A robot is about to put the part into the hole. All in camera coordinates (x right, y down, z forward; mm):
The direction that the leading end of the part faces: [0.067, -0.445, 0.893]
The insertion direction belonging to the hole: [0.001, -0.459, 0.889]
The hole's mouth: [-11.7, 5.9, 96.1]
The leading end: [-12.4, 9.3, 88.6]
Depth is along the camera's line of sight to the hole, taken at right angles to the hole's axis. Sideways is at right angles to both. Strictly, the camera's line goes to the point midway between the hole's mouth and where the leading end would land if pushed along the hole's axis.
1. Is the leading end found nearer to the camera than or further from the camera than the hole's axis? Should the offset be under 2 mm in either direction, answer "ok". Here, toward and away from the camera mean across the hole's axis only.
ok
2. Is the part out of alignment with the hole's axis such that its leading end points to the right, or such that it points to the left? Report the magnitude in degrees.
3.9° right
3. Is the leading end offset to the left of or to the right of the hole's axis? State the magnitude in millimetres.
1 mm left
